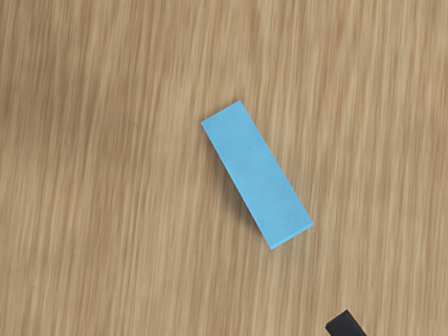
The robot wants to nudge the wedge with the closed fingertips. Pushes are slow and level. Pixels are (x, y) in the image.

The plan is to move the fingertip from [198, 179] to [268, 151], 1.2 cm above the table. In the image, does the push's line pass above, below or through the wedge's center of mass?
Above it

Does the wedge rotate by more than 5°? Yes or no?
Yes
